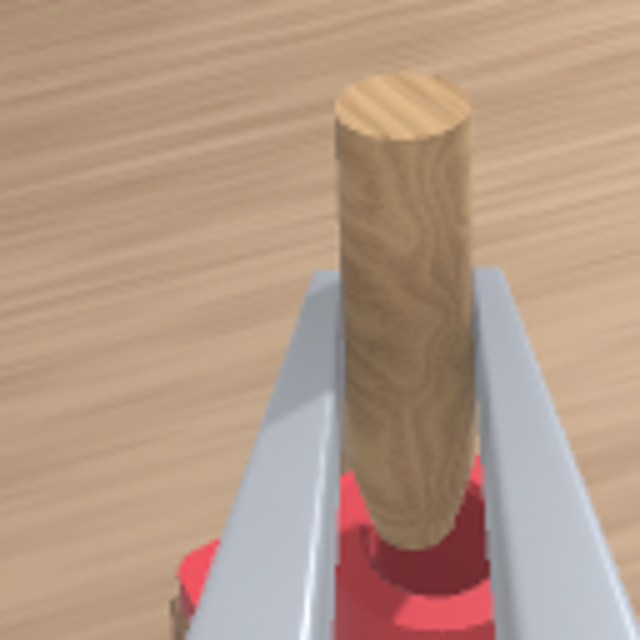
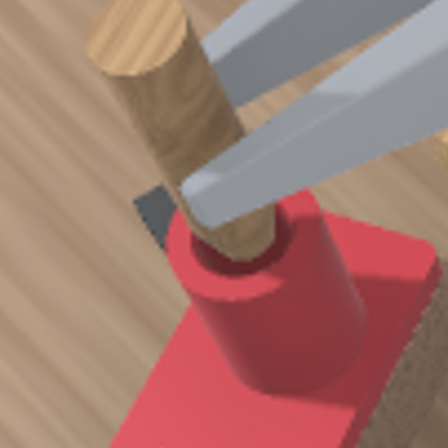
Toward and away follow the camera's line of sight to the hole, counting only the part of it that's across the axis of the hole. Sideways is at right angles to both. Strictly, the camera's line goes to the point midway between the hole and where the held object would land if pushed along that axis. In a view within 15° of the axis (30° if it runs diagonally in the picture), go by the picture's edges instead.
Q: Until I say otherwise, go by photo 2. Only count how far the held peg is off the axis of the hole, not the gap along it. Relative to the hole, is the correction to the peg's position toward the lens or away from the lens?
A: Away from the lens
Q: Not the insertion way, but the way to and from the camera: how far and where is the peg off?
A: 3.0 mm too close to the camera
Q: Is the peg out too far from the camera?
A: No
